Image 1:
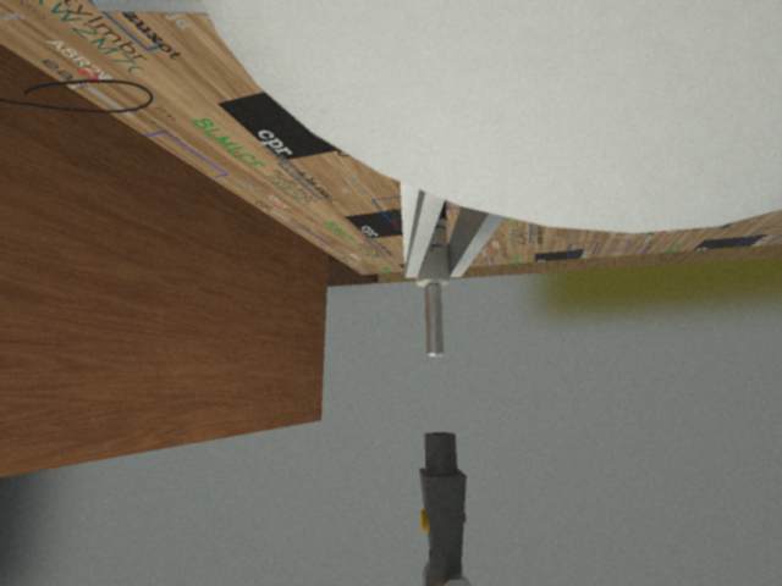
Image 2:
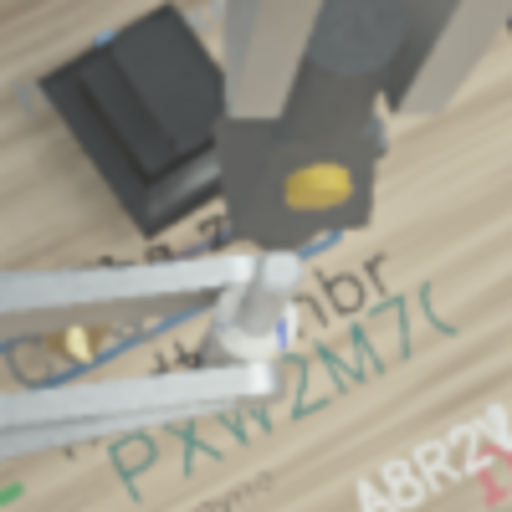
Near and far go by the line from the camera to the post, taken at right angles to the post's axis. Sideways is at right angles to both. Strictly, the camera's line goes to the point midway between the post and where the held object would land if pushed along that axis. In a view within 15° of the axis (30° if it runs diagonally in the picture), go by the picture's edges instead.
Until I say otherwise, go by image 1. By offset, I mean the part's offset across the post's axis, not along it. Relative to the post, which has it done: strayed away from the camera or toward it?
toward

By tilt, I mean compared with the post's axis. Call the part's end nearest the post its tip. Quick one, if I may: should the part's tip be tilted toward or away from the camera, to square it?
Toward

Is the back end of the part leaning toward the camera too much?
Yes

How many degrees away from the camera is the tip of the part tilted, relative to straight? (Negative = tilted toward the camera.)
1.5°
